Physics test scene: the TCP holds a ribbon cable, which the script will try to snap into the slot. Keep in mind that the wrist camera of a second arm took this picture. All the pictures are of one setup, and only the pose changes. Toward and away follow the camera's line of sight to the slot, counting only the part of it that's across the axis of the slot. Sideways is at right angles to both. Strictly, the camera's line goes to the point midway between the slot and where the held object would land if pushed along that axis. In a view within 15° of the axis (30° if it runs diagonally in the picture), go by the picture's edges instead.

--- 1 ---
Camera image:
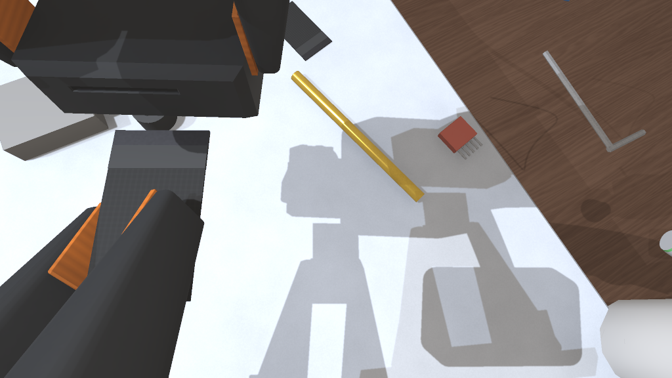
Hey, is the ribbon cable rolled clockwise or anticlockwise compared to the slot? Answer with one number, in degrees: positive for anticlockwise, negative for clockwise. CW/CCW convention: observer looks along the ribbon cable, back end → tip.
-0.4
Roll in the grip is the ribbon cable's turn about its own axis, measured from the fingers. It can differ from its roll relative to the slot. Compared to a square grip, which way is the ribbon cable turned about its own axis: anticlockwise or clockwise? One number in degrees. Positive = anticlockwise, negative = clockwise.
-28.7
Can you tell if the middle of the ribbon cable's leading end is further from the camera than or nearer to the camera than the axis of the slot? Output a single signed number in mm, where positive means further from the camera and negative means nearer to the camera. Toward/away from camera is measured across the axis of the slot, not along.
9.2
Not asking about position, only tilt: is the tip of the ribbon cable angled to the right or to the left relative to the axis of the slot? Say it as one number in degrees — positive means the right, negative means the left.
-4.0
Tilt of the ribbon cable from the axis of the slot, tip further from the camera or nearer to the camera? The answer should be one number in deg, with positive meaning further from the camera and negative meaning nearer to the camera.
-3.3
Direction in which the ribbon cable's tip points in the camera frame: [0.00, -0.94, 0.33]
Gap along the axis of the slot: 2.0 mm

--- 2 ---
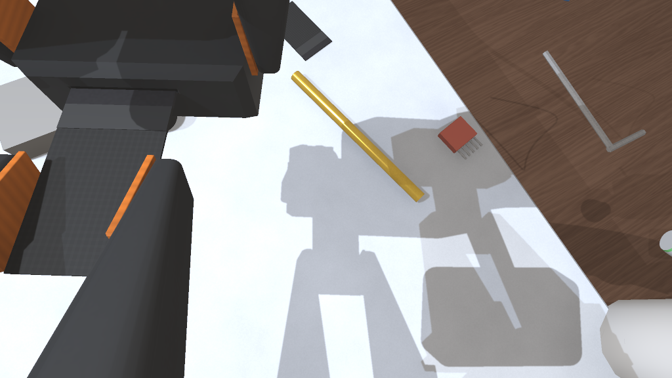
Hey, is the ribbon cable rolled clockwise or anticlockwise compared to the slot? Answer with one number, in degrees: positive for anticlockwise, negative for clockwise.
0.0
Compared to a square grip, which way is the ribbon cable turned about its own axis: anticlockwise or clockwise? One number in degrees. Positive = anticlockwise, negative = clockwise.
0.0
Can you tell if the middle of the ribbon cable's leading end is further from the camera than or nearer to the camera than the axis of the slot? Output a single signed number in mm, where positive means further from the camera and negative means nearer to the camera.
0.0
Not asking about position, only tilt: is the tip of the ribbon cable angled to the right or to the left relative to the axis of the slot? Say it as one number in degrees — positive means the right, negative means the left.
0.0
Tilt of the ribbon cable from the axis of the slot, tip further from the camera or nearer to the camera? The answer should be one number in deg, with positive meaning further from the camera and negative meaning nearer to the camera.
0.0
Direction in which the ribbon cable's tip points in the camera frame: [0.03, -0.91, 0.41]
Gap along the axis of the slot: 0.1 mm

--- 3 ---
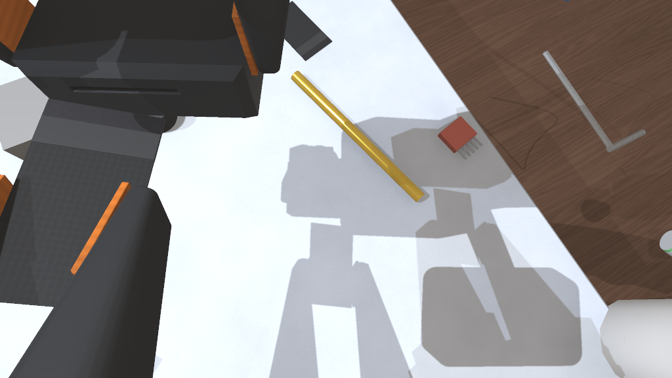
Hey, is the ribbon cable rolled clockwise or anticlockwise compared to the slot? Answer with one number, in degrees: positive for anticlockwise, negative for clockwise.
-13.1
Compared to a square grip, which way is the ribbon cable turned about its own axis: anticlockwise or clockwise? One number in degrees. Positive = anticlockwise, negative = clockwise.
-13.1
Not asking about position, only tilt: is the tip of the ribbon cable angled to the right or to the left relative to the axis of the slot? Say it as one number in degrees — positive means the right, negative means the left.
1.0
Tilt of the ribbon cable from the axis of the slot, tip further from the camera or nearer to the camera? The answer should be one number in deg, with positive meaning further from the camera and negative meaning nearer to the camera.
-1.9
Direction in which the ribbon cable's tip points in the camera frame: [0.06, -0.92, 0.39]
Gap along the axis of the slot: 5.4 mm

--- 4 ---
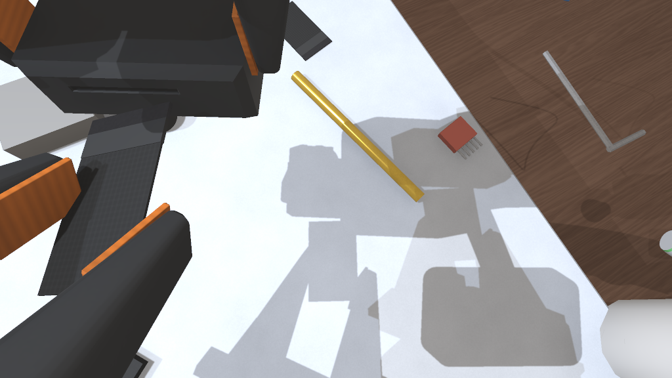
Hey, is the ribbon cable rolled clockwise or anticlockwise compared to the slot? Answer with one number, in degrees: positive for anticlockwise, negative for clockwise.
21.1
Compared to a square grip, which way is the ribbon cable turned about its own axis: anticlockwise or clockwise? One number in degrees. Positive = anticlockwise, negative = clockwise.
19.5
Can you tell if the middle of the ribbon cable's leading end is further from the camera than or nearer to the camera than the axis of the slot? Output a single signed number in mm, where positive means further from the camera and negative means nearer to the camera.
4.1
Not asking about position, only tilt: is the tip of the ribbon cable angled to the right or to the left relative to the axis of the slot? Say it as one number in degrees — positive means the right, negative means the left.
-0.3
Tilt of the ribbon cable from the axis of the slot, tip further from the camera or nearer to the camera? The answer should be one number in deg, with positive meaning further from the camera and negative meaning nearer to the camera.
0.0
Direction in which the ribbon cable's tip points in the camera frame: [0.03, -0.91, 0.41]
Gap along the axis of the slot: 2.4 mm

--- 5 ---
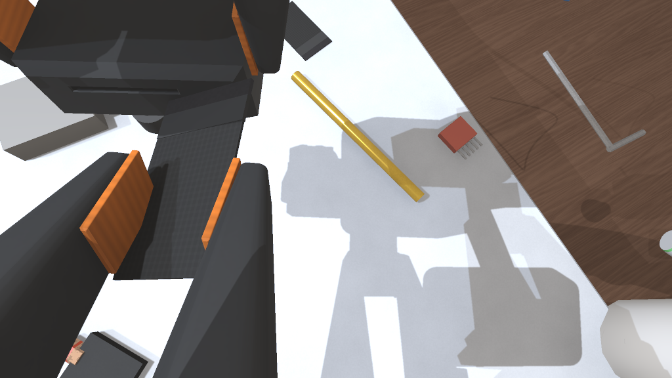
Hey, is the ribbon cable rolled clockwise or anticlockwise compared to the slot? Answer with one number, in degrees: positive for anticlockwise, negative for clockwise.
25.5
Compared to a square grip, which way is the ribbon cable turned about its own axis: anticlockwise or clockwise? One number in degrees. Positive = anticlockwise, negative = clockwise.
25.5
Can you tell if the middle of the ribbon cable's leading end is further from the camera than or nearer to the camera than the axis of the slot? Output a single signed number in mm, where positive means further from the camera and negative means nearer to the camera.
-10.1
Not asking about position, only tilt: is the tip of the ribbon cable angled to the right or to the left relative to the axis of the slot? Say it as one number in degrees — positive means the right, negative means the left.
3.1
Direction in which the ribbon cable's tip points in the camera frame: [0.09, -0.90, 0.42]
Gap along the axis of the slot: 0.7 mm

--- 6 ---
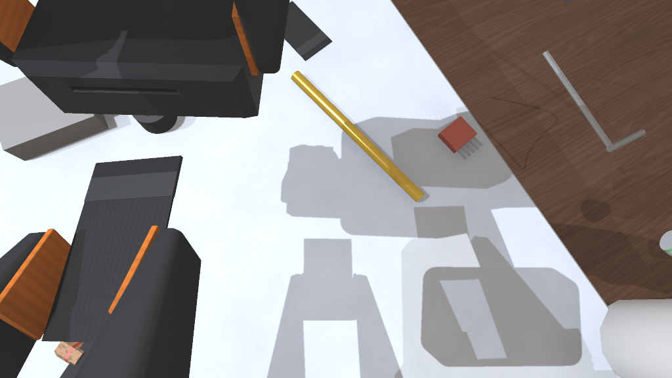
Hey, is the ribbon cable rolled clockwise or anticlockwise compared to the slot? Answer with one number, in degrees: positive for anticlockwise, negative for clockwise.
12.6
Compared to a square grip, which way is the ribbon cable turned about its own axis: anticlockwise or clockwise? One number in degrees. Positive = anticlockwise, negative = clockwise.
2.2
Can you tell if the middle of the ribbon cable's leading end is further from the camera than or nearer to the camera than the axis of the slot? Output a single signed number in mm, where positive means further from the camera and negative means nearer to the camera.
10.9
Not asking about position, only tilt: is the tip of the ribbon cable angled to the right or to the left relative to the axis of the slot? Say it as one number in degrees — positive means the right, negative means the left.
0.0
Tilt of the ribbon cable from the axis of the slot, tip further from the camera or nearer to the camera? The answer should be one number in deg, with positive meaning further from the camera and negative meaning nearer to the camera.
0.0
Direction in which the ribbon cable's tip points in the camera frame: [0.03, -0.91, 0.41]
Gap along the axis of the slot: 10.4 mm

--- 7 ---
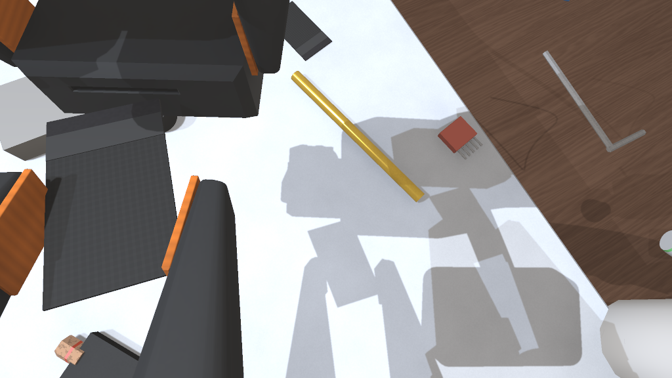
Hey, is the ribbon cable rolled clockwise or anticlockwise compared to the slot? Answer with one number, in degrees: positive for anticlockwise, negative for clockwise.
-1.7
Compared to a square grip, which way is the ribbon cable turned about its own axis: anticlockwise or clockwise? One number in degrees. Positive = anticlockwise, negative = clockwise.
0.8
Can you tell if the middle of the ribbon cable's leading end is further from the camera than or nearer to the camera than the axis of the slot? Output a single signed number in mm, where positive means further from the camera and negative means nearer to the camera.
2.2
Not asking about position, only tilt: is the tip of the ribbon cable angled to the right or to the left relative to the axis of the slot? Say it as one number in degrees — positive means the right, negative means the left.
-13.6
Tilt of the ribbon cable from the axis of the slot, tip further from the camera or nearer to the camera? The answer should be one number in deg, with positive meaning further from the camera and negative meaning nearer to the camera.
14.9
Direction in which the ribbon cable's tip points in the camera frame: [-0.31, -0.84, 0.46]
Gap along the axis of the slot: 5.2 mm

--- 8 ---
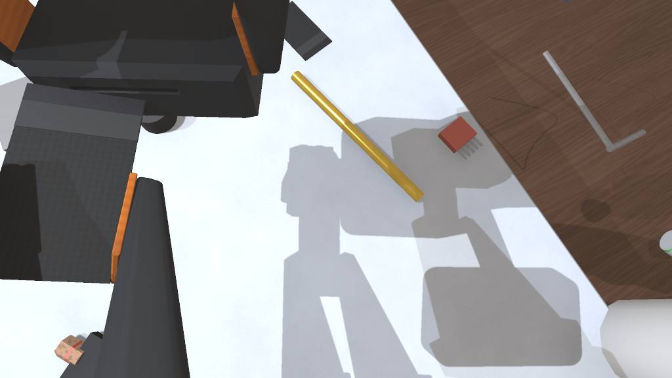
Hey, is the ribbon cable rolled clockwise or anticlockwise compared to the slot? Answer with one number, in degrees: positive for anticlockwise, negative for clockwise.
-16.3
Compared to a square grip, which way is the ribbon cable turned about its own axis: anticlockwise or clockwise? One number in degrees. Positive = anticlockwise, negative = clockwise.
8.9
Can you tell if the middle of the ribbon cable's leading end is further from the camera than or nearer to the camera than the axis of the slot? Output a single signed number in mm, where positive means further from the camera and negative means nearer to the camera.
4.9
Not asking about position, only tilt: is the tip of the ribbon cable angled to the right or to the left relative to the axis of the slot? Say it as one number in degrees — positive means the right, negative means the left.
-3.7
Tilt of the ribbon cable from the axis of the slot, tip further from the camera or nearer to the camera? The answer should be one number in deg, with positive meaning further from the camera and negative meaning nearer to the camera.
-3.4
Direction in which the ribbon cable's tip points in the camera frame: [0.01, -0.94, 0.33]
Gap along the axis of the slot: 0.7 mm
